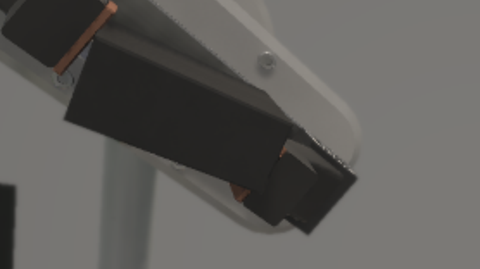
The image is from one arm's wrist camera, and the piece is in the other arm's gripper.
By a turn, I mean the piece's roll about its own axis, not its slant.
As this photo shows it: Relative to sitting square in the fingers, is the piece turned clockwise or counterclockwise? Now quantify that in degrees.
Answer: counterclockwise, 16.3°
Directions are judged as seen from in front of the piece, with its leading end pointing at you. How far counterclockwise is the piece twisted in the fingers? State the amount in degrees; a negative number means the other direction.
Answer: 16.3
